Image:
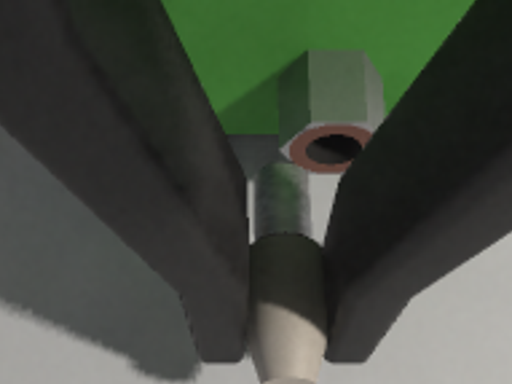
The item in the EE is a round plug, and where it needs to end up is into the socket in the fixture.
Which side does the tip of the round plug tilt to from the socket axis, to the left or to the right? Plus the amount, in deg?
0°
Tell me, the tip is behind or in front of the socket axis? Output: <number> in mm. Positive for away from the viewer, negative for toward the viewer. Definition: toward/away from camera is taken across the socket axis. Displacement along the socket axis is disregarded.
-4
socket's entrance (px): (333,149)
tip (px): (280,171)
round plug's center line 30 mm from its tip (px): (287,354)
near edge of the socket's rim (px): (333,134)
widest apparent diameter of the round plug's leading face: 39 px
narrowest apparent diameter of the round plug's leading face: 21 px
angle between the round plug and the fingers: 89°
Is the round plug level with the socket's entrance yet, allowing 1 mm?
no
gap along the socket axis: 6 mm
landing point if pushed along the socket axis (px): (279,137)
